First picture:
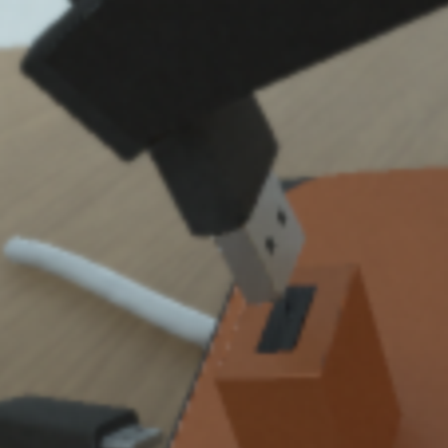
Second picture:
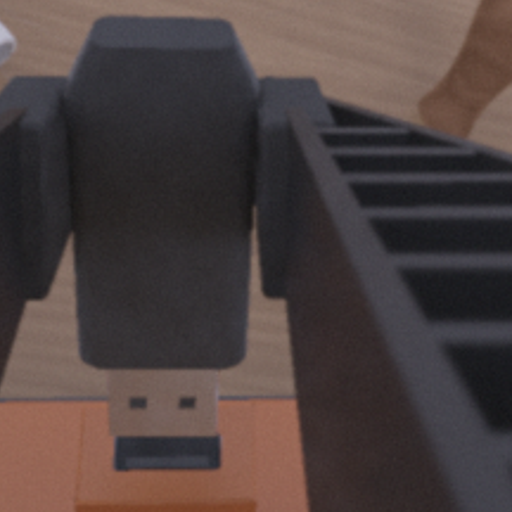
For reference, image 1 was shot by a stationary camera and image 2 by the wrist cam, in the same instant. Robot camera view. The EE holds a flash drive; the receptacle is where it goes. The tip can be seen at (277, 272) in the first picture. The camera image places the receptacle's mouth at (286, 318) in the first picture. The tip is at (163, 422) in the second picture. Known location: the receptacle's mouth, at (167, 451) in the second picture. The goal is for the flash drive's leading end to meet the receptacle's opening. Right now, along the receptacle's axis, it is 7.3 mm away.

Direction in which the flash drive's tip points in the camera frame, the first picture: [0.38, 0.76, 0.52]
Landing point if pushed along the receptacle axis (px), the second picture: (165, 457)
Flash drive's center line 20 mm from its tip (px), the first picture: (208, 135)
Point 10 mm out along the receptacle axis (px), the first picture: (265, 253)
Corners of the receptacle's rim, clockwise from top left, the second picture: (114, 433), (221, 432), (221, 469), (112, 471)
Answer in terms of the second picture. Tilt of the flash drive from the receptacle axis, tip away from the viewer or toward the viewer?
Toward
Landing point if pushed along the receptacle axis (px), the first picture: (292, 319)
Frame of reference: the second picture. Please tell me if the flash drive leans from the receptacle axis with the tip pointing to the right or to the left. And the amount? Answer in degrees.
Left, 2 degrees
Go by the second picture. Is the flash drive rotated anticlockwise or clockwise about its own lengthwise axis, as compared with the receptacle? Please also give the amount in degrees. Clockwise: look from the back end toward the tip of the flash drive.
0 degrees
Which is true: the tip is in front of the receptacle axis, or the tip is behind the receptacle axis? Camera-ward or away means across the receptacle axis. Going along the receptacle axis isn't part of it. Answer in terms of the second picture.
In front
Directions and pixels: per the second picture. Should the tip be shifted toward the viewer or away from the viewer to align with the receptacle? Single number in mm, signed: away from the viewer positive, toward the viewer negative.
0.8
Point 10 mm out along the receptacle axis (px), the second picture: (165, 402)
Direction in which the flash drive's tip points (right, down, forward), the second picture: [-0.05, 0.81, 0.58]
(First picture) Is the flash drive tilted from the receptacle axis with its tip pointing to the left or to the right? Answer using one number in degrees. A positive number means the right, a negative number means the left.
7
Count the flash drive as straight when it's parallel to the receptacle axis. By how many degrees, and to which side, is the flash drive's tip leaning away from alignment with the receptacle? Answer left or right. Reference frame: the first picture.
7 degrees, right
